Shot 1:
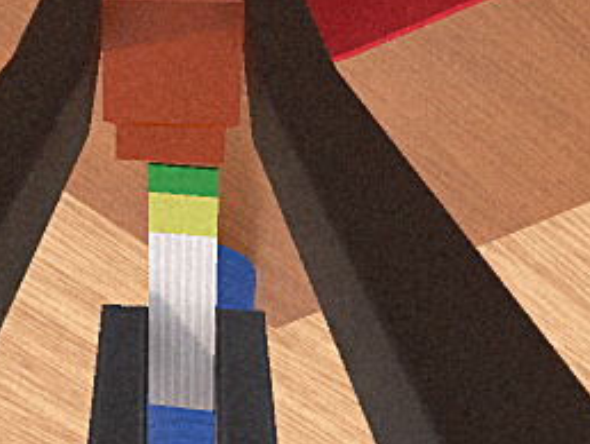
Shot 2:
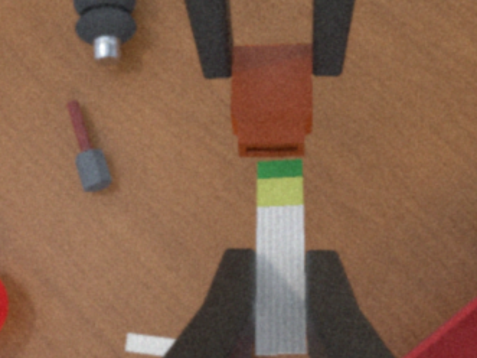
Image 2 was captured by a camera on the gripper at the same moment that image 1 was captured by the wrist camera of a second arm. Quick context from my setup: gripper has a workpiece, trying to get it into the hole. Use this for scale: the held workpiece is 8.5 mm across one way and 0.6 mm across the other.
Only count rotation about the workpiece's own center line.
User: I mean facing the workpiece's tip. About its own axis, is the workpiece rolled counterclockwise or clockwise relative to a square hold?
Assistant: Clockwise
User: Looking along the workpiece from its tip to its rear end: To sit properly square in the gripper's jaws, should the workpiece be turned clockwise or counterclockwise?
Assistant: Counterclockwise
